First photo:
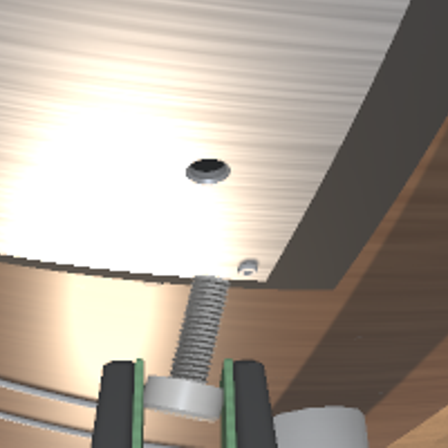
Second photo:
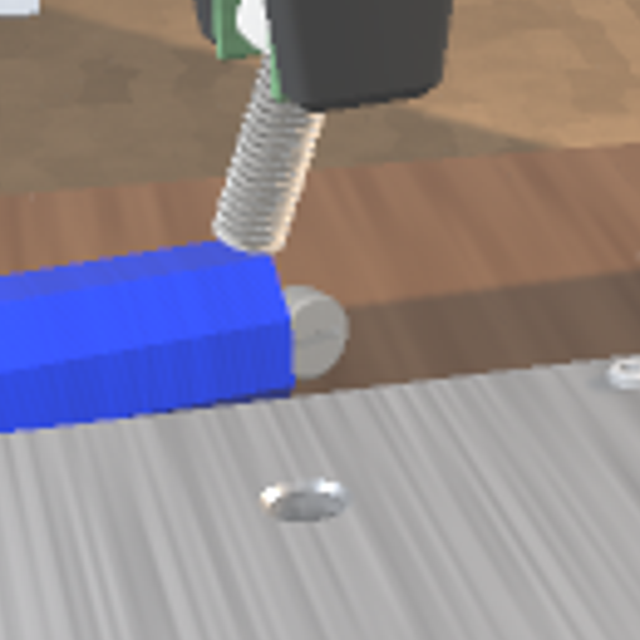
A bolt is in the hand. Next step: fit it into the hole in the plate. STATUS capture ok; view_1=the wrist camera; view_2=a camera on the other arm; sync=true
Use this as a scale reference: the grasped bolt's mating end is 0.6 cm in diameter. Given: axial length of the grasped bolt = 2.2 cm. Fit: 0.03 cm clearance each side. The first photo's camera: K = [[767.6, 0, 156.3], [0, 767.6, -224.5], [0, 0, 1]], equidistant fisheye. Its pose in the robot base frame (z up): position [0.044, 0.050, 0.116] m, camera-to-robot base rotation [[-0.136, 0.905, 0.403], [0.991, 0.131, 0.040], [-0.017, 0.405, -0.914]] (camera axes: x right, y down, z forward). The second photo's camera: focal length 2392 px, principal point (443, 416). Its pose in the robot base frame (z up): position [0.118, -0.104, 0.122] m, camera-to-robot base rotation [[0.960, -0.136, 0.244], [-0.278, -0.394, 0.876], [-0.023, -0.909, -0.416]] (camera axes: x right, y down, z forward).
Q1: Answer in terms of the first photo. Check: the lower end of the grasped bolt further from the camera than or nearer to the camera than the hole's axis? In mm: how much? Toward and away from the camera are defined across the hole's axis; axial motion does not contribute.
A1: nearer, 4 mm
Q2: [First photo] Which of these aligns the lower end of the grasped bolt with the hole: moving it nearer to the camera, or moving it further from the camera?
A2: further
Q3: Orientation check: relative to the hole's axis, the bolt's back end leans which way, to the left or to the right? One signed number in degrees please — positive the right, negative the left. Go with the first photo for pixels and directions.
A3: -13
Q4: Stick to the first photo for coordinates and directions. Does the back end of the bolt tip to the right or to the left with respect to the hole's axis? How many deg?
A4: left, 13 degrees
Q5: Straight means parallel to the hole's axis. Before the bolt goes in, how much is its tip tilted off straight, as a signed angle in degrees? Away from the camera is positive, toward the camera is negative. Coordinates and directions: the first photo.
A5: -15°
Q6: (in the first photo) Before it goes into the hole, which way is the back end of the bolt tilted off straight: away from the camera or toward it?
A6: The back end is tilted 15° away from the camera.
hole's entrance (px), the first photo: (208, 172)
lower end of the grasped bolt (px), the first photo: (211, 279)
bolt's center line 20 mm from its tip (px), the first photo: (182, 400)
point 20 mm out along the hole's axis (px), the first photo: (211, 267)
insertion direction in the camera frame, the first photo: [0.02, -0.41, 0.91]
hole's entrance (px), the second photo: (305, 500)
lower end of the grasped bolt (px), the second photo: (247, 236)
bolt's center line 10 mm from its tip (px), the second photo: (281, 125)
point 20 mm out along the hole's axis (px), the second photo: (294, 279)
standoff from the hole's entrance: 24 mm
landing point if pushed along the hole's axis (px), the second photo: (264, 511)
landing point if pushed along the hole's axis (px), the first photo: (207, 159)
